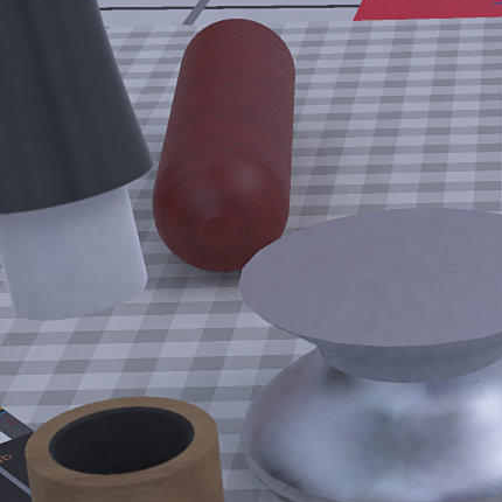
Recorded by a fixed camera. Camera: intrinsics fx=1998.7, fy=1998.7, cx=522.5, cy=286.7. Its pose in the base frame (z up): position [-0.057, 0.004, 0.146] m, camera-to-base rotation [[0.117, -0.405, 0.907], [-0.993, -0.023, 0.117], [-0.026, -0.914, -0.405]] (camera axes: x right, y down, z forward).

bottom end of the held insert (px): (81, 297)
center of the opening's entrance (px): (122, 439)
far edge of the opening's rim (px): (117, 409)
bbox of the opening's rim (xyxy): [52, 408, 190, 472]
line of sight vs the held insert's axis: 74°
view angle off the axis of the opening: 63°
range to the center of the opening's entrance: 21.5 cm
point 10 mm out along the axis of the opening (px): (111, 353)
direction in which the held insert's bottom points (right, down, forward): [0.16, 0.94, 0.32]
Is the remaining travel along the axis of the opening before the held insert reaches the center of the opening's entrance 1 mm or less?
no
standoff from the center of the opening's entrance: 16.8 mm
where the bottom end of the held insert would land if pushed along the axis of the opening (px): (100, 443)
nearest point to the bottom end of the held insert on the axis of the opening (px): (104, 293)
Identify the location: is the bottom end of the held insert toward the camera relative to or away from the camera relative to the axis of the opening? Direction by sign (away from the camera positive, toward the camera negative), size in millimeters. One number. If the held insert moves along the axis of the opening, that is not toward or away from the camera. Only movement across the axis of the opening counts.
-0.2
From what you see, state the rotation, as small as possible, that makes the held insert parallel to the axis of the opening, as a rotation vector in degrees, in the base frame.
[8, -4, 0]
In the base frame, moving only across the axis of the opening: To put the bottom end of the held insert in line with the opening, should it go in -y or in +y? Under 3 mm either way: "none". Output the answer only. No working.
none
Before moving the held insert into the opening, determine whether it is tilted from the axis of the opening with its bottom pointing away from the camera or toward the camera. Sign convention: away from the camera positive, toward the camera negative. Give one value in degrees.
-7
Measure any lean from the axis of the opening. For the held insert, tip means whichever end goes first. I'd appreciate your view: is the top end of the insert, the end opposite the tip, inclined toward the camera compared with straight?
No
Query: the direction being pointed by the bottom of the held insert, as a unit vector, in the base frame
[-0.07, -0.14, -0.99]
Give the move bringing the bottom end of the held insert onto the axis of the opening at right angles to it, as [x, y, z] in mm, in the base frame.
[1.0, -2.0, 0.0]
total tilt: 9°
